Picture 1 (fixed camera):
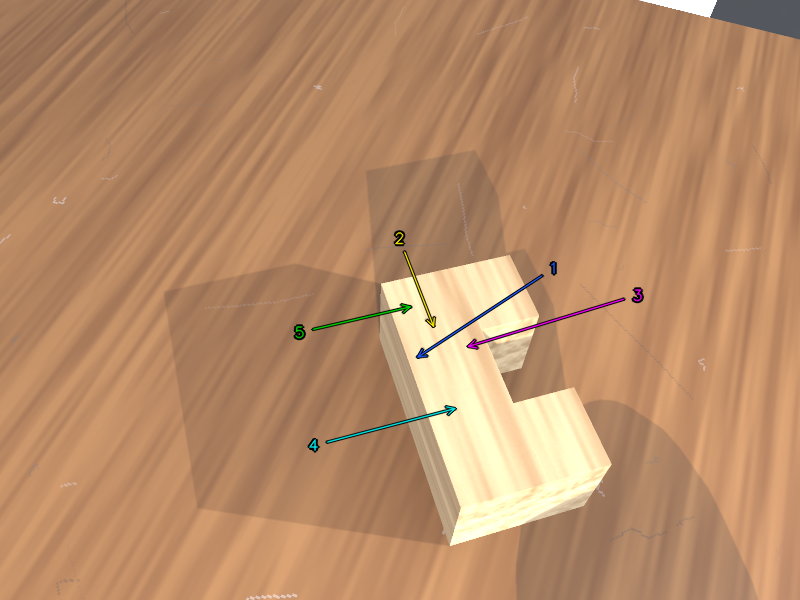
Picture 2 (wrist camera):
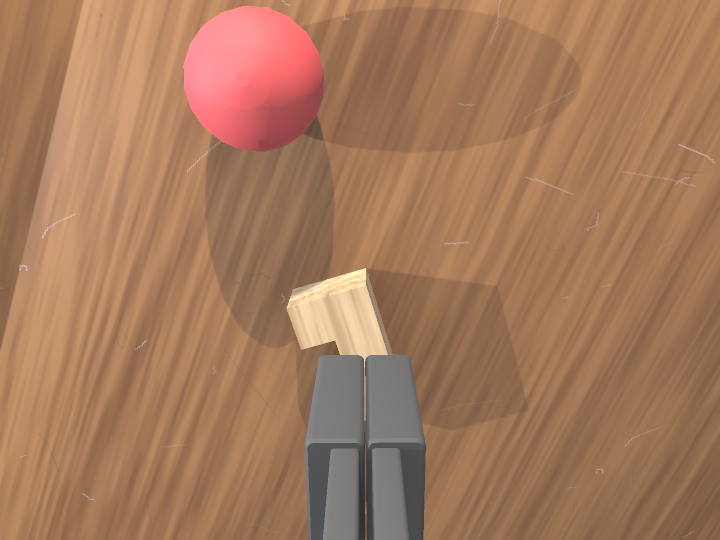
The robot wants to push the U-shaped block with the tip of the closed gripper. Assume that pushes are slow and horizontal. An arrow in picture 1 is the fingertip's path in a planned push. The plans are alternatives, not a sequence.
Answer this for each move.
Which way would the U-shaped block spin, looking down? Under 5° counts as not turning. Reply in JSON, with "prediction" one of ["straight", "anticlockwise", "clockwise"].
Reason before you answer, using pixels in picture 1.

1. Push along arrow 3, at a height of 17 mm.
Center of mass: [474, 395]
Path: [623, 299] to [468, 346]
Looking along the push, its line passes 15 mm right of the center of mass.
Pushing on the right turns it counterclockwise.
Answer: {"prediction": "anticlockwise"}

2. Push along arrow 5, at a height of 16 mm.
Center of mass: [474, 395]
Path: [312, 329] to [410, 306]
Looking along the push, its line passes 35 mm left of the center of mass.
Pushing on the left turns it clockwise.
Answer: {"prediction": "clockwise"}
